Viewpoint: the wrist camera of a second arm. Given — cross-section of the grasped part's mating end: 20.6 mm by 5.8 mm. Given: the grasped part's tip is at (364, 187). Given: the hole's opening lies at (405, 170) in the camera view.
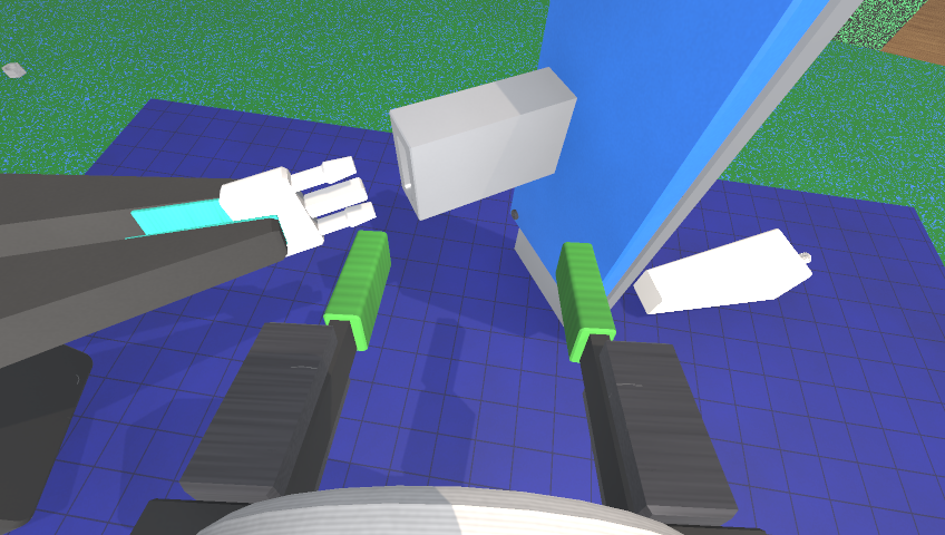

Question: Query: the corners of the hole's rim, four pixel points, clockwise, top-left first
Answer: (396, 133), (405, 150), (413, 202), (405, 187)

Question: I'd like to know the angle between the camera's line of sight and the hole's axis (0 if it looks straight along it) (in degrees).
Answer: 80

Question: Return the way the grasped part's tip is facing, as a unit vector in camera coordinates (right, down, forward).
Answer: [0.93, -0.34, 0.13]

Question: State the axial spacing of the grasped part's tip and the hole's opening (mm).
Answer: 13

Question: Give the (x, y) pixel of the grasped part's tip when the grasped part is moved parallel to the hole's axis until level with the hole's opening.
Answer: (405, 174)

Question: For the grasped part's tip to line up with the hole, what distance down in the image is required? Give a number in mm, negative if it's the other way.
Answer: -1

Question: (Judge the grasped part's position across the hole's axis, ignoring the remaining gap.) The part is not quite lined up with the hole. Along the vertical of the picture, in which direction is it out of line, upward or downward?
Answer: Downward

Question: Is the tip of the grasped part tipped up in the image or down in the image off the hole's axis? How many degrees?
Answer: 0°

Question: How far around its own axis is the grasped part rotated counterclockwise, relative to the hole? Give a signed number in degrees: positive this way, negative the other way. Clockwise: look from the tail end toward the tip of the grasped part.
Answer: 12

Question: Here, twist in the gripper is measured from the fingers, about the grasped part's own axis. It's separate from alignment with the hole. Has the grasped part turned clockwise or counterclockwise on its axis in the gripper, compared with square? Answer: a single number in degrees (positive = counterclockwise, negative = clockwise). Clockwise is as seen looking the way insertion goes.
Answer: 2

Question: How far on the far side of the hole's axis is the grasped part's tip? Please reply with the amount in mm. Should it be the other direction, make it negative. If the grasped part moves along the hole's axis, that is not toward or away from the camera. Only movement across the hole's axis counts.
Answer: 1

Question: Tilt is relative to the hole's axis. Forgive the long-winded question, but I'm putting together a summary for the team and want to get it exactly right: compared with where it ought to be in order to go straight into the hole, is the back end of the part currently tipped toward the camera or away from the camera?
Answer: Away

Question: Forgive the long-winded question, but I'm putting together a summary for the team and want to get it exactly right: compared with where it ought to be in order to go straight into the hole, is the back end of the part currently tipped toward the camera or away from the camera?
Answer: Away

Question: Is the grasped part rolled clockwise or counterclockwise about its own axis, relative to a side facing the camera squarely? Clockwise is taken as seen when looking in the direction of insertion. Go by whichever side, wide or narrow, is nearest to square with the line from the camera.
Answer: Clockwise
